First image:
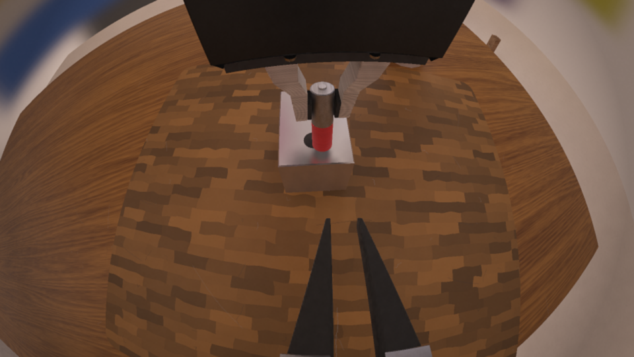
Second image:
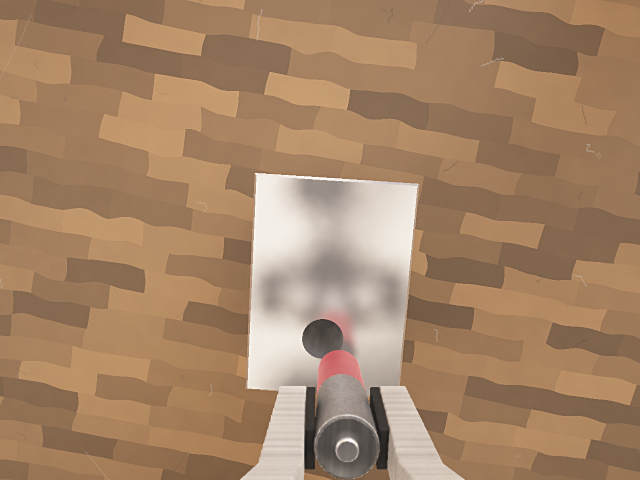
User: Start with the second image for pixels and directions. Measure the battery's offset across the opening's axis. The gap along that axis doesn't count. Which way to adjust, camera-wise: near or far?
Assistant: Near.
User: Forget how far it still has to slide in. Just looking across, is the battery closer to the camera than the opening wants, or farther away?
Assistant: farther away
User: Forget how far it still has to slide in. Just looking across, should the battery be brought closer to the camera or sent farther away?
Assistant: closer
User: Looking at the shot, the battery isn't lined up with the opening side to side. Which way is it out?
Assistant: Right
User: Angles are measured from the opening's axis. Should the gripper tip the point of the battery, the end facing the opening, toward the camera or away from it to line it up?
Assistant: Toward the camera
